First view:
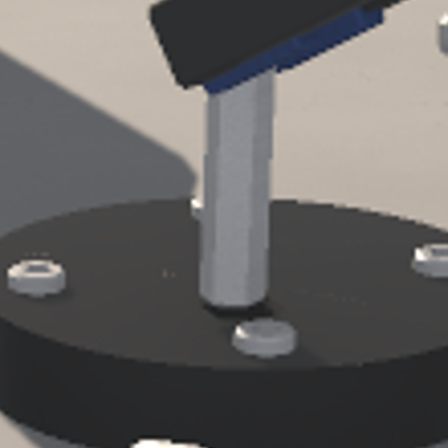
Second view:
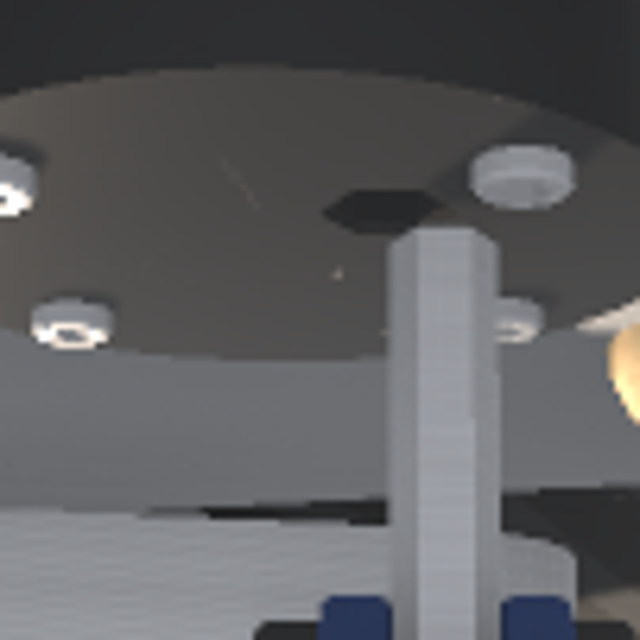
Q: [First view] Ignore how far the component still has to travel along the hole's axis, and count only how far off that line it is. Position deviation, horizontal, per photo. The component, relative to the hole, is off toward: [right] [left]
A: Left
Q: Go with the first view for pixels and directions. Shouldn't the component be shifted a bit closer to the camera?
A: No
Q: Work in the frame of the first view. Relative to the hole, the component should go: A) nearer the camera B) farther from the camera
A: B
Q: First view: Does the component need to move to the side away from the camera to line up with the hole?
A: Yes
